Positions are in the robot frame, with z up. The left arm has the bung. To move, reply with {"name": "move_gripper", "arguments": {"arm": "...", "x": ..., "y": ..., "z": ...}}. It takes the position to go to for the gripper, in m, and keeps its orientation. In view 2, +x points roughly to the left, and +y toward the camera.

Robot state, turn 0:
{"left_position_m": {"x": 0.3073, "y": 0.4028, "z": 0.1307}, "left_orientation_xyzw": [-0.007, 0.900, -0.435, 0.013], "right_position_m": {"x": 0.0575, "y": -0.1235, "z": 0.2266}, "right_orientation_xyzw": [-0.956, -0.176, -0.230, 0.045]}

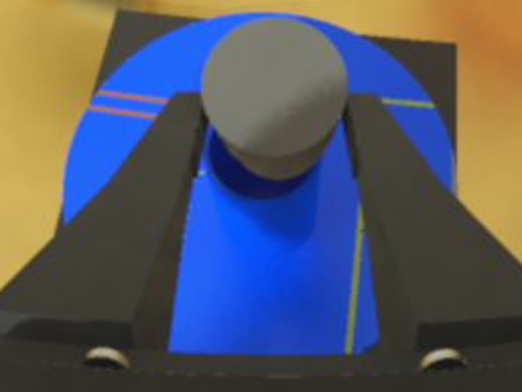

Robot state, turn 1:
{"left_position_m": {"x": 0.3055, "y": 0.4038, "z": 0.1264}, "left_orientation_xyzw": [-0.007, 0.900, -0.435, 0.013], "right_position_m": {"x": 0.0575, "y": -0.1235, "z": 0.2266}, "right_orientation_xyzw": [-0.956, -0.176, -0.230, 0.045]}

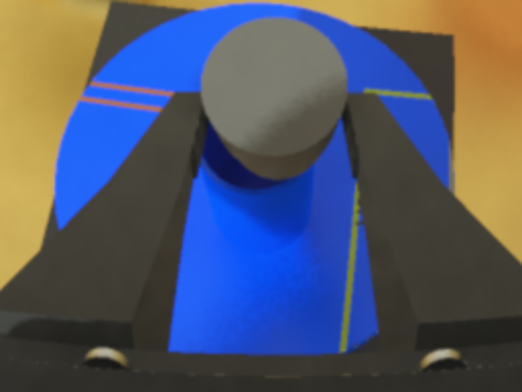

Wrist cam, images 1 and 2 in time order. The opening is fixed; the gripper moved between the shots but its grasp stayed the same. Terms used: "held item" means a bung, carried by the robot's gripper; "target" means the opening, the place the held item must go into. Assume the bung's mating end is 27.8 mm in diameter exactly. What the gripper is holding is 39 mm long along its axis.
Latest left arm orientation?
[-0.007, 0.900, -0.435, 0.013]
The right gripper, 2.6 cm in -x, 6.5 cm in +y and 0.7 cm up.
{"name": "move_gripper", "arguments": {"arm": "right", "x": 0.0315, "y": -0.0585, "z": 0.2336}}
